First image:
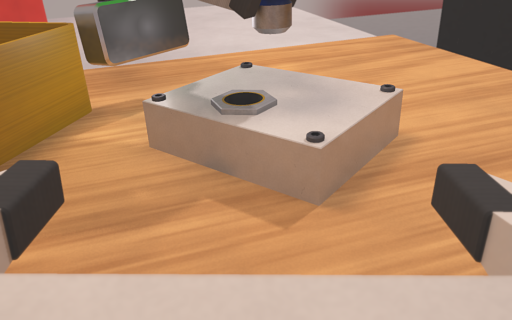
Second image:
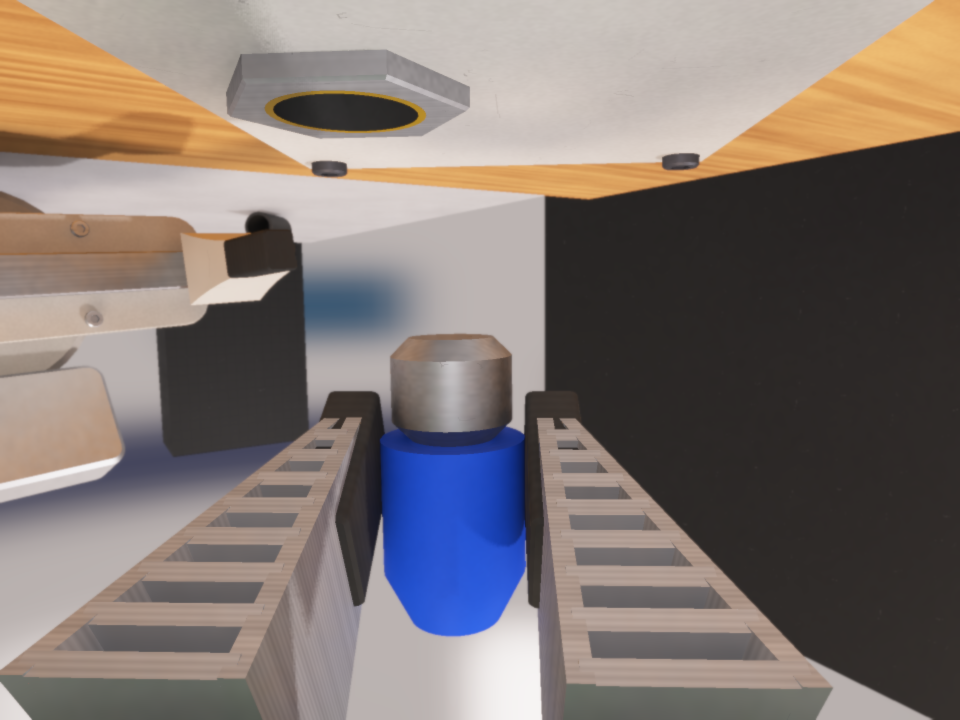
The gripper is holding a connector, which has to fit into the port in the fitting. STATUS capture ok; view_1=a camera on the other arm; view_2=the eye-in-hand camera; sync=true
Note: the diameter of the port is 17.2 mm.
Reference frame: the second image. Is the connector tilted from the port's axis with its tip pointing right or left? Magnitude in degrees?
0°
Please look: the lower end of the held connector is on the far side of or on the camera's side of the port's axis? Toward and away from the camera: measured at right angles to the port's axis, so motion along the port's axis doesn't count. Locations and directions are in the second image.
Far side
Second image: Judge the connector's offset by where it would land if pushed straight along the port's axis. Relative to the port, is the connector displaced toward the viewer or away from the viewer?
Away from the viewer
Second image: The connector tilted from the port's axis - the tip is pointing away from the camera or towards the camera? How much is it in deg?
0°
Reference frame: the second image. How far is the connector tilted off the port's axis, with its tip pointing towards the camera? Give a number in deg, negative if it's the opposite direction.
0
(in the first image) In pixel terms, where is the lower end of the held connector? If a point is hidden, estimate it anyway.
(272, 31)
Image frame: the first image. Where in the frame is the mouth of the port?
(243, 98)
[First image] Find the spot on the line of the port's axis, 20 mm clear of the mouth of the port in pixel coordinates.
(241, 53)
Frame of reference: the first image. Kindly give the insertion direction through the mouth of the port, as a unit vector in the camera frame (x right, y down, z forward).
[0.04, 0.89, 0.45]
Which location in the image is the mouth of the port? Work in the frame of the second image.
(347, 114)
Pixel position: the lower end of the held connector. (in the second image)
(450, 336)
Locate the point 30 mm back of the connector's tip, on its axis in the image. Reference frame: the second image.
(454, 547)
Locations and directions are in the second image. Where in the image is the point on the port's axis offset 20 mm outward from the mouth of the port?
(352, 280)
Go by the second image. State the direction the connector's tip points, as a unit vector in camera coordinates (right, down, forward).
[-0.01, -0.99, -0.11]
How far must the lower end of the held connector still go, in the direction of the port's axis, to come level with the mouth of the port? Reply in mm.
28 mm
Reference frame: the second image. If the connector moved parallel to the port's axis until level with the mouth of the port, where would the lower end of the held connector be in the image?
(447, 128)
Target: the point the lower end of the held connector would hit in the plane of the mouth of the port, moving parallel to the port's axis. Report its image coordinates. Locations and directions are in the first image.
(273, 94)
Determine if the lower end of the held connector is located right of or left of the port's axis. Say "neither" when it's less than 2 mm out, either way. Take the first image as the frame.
Right
